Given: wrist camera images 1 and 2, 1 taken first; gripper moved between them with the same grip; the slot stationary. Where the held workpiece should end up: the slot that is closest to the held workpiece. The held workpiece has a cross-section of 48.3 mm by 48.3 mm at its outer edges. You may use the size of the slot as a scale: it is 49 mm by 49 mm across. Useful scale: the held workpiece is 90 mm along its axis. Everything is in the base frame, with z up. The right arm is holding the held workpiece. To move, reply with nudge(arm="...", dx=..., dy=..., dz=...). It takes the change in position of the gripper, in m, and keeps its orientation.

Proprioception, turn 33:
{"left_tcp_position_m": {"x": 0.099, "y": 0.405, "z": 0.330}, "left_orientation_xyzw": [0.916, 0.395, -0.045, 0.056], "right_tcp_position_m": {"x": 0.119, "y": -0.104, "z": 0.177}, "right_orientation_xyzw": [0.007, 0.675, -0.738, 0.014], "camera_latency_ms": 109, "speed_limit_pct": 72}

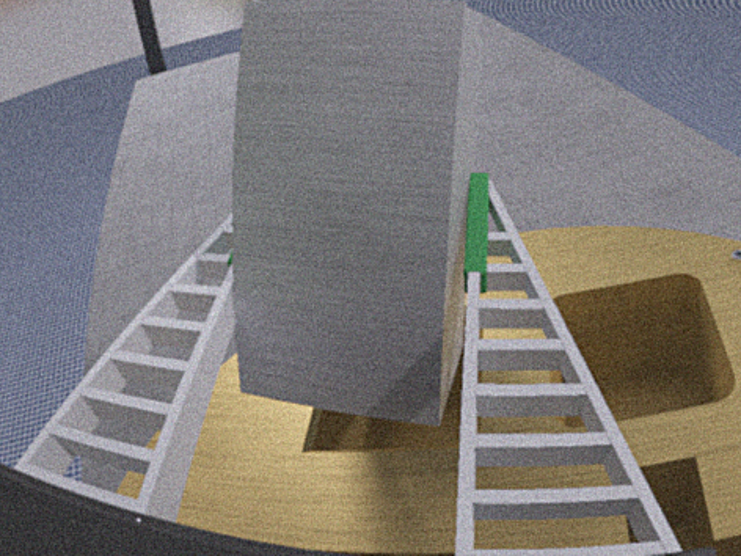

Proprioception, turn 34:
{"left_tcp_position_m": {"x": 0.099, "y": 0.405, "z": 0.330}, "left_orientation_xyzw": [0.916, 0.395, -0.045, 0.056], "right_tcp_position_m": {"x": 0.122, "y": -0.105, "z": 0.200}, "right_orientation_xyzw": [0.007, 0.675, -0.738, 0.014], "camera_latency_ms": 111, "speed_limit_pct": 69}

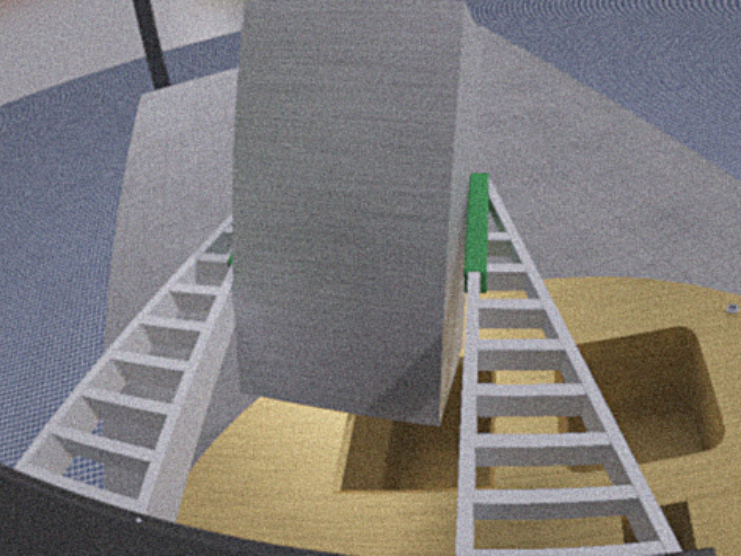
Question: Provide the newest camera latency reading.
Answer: 111 ms
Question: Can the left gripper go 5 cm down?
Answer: nudge(arm="left", dx=0.000, dy=0.000, dz=-0.050)
